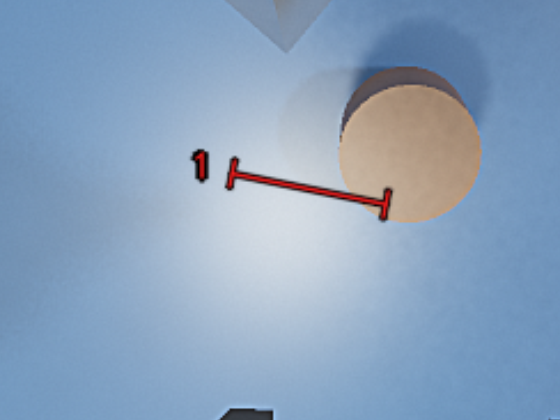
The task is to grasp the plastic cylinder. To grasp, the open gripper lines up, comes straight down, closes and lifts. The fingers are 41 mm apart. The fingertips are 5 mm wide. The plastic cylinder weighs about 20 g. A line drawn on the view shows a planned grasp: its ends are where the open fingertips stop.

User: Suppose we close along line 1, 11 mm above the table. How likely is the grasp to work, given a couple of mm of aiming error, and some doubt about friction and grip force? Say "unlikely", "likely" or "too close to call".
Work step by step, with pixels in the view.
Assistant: Open fingertips: (232, 173) and (385, 204)
Way in: a finger hits the plastic cylinder at (389, 213).
Answer: unlikely
